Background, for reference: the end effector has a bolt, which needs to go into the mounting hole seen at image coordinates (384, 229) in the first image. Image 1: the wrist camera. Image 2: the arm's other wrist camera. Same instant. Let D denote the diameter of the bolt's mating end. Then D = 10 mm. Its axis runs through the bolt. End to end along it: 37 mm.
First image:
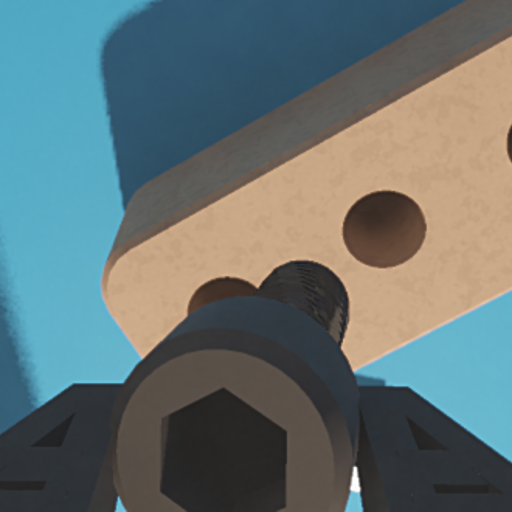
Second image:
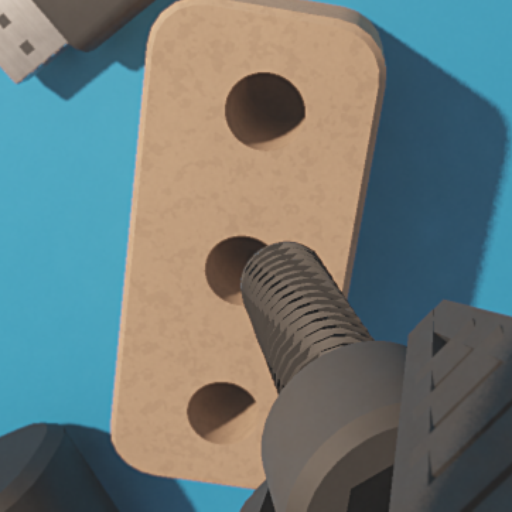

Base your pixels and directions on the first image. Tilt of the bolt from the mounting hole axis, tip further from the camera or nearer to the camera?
further

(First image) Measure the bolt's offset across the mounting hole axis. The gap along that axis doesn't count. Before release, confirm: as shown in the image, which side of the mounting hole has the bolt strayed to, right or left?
Left

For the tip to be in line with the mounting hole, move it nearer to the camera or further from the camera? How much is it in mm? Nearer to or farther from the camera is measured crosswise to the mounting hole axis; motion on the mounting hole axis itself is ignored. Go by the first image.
further, 4.0 mm

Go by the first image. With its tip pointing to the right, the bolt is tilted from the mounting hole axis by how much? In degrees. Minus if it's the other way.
+8
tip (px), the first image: (304, 304)
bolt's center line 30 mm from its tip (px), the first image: (246, 416)
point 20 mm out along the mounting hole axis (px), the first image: (416, 306)
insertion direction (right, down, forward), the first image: [0.00, -0.24, 0.97]
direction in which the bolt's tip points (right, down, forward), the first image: [0.21, 0.01, 0.98]
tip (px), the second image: (282, 279)
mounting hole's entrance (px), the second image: (243, 271)
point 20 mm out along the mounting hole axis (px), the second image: (214, 344)
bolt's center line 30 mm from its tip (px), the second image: (366, 447)
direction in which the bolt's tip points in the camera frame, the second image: [-0.32, -0.23, 0.92]
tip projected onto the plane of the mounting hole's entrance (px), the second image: (298, 214)
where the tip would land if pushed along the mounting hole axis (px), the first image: (293, 225)
